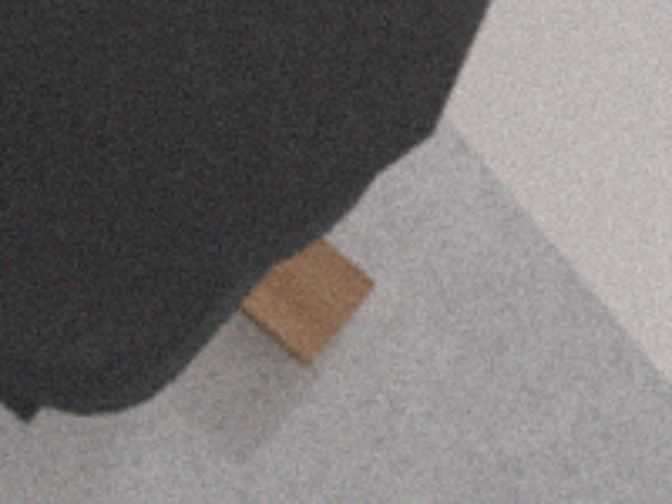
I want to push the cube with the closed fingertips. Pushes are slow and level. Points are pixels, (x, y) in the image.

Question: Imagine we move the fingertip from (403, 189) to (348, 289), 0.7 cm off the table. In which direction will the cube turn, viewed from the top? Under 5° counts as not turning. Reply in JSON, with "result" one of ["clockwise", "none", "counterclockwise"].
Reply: {"result": "clockwise"}
